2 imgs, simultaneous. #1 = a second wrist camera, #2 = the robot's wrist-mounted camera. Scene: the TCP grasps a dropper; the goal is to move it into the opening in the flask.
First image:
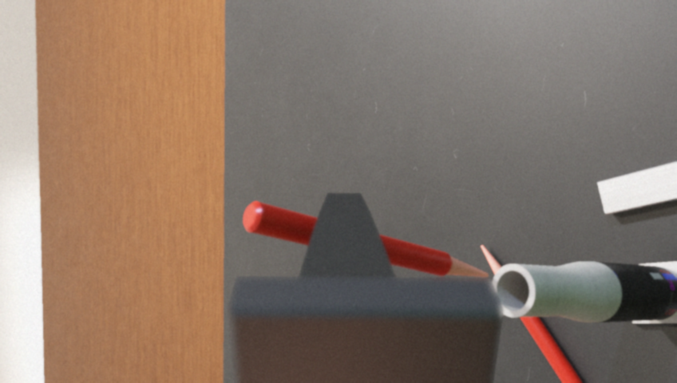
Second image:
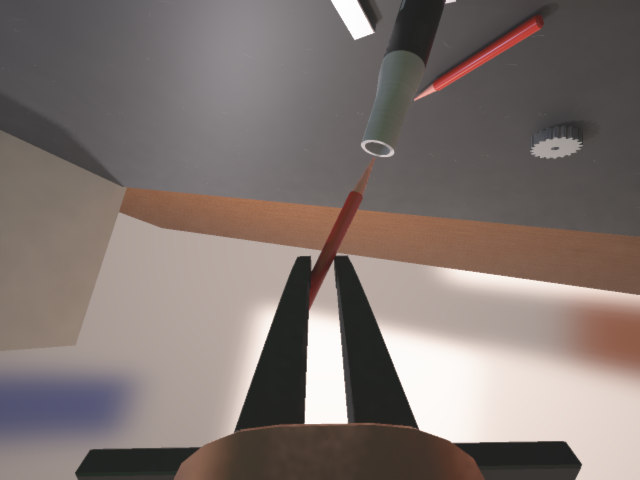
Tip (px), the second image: (374, 158)
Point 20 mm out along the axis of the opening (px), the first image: (473, 289)
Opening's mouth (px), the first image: (512, 290)
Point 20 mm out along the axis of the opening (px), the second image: (366, 183)
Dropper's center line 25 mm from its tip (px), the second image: (355, 196)
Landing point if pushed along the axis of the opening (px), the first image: (487, 275)
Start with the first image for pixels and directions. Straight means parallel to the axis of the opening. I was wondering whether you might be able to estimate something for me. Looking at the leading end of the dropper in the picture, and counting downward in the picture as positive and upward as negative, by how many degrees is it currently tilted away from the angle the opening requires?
+7°
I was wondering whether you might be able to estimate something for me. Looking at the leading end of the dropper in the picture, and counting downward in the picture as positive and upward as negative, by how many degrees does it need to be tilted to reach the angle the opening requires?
-7°
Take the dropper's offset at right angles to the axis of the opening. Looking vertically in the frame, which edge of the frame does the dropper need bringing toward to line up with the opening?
The bottom edge
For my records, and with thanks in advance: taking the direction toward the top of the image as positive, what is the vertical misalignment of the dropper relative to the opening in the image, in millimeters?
+5.2 mm
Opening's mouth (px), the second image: (377, 148)
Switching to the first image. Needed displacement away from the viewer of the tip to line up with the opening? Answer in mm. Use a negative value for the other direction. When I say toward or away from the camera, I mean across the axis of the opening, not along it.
-11.1
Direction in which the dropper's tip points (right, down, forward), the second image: [0.43, -0.90, 0.09]
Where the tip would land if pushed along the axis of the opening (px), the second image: (374, 157)
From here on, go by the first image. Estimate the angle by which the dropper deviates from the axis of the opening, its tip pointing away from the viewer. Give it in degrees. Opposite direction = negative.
3
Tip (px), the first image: (486, 275)
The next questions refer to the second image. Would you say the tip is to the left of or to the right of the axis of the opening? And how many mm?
0.2 mm left
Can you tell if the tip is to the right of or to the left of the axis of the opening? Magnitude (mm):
0.2 mm left
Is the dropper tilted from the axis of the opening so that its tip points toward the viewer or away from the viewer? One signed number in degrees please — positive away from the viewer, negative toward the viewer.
-1
